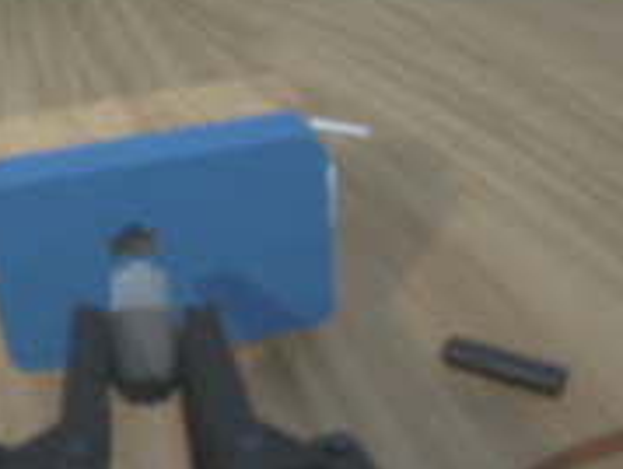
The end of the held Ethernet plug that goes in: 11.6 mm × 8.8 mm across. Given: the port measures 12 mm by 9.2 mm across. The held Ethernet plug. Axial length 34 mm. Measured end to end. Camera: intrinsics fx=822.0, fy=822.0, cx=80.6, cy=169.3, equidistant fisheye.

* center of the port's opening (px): (133, 245)
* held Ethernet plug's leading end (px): (138, 280)
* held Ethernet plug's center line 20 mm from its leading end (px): (142, 341)
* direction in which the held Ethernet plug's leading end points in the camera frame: [0.00, -0.54, 0.84]
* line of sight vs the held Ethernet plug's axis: 41°
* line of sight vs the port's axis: 30°
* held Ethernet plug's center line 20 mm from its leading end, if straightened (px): (143, 330)
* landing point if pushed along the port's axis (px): (132, 233)
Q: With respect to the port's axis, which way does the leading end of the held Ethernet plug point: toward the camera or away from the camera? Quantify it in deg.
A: 9° toward
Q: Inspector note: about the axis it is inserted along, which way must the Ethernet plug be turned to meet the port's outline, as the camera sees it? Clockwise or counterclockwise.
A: counterclockwise
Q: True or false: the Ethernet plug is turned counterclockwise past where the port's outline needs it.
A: False
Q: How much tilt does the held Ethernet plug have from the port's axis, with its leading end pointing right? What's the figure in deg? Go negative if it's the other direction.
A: 1
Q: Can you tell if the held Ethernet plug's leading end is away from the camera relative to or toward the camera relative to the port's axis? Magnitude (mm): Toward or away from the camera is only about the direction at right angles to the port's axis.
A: 3.3 mm toward
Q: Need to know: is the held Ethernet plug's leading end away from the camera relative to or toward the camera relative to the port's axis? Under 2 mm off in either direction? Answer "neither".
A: toward
